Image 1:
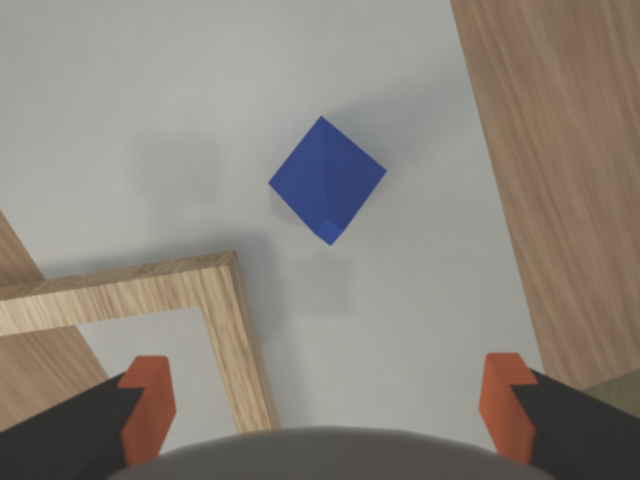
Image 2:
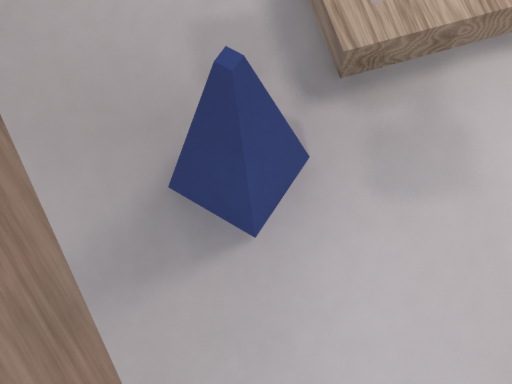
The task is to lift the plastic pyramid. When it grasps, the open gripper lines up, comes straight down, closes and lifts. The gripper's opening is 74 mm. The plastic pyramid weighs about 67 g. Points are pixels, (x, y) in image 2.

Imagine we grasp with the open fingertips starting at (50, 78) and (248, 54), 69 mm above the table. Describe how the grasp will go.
A finger catches its edge, and pushes it aside.
